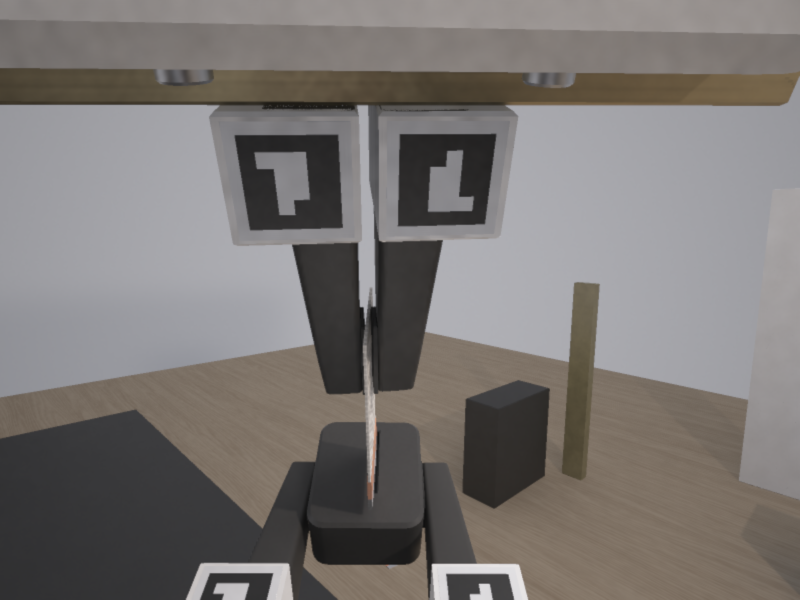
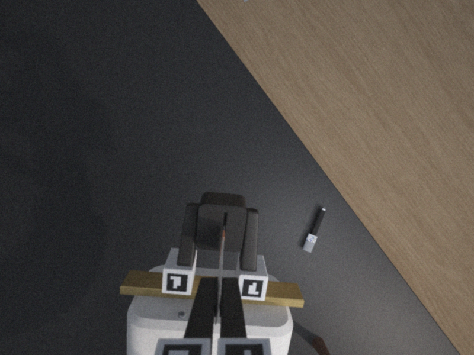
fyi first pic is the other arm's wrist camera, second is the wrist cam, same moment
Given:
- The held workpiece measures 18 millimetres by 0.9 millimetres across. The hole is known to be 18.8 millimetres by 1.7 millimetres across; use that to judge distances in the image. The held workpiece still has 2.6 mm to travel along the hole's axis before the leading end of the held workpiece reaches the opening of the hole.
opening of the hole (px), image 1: (374, 459)
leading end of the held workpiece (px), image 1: (372, 475)
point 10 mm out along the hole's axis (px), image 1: (374, 432)
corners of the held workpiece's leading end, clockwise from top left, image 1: (372, 444), (376, 444), (372, 510), (368, 510)
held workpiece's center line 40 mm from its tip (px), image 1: (369, 344)
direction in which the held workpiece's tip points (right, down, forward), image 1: [-0.01, 0.83, 0.56]
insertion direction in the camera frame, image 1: [-0.02, 0.84, 0.54]
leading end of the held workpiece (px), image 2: (222, 239)
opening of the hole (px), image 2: (224, 227)
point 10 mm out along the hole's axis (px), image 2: (223, 237)
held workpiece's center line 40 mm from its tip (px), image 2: (218, 296)
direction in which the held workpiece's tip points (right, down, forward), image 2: [-0.01, -0.42, 0.91]
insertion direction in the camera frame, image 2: [-0.01, -0.40, 0.92]
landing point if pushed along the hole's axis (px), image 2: (222, 236)
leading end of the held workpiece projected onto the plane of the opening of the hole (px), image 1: (372, 481)

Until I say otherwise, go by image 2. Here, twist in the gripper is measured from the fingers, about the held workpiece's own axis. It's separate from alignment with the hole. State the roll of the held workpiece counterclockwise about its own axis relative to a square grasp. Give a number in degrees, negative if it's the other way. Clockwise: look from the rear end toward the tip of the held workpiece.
-7

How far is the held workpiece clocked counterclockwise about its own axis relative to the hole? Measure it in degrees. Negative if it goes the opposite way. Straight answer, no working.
-1

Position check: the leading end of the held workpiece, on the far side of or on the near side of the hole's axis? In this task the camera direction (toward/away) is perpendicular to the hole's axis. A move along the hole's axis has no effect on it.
far side

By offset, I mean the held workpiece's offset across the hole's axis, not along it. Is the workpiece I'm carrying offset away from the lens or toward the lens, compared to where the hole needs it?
It's offset away from the lens.

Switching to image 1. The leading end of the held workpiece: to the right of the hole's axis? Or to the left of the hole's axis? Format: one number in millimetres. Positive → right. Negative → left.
-1

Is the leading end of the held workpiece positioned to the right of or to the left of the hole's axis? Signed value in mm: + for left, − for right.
+1
